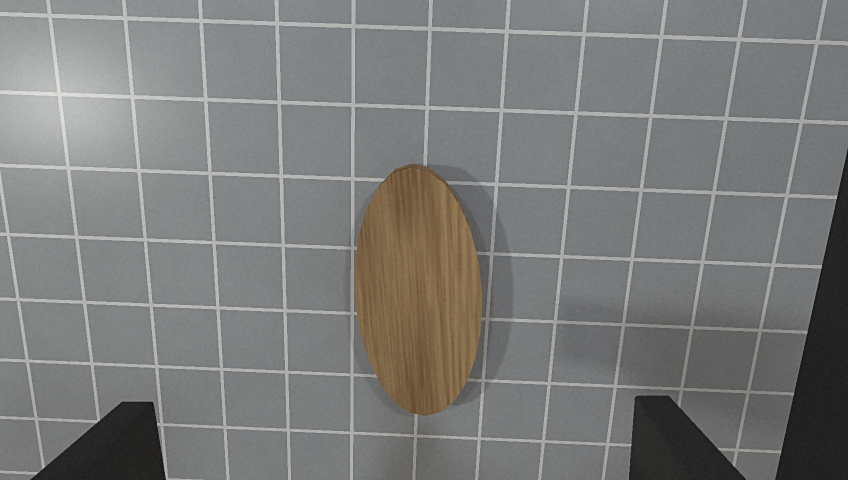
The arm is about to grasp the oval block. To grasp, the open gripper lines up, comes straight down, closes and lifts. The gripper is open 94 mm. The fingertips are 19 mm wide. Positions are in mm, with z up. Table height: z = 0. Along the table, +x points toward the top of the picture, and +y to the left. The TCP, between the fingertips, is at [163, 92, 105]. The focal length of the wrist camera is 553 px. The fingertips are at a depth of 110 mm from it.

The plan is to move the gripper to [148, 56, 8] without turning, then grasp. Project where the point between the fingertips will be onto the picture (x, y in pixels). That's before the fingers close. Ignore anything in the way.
[509, 324]

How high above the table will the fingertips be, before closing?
8 mm

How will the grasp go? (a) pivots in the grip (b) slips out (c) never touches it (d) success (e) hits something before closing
e

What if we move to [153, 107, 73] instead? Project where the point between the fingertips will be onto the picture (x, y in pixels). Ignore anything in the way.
[347, 402]

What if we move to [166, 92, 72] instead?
[402, 357]
